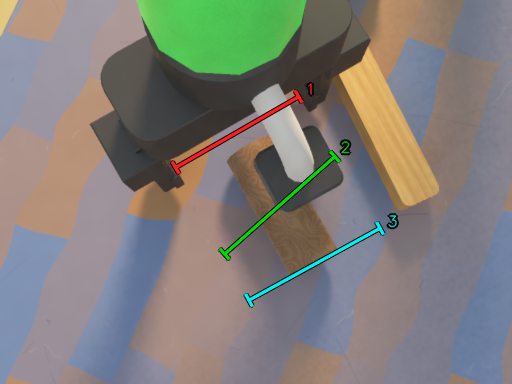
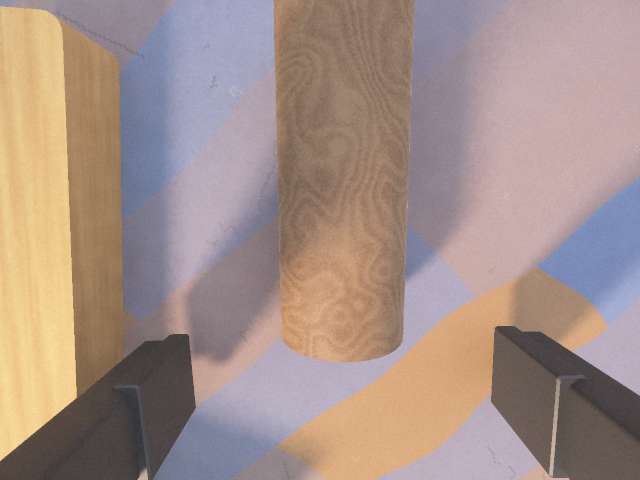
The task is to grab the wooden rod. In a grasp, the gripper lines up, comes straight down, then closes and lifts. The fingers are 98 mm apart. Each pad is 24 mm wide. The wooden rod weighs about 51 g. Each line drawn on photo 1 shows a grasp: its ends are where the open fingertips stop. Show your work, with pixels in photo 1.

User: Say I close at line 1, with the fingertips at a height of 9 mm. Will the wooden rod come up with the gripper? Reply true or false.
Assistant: Open fingertips: (175, 167) and (298, 96)
Way in: clear.
Between the pads: nothing. They close 4 mm to the side of it.
Answer: false
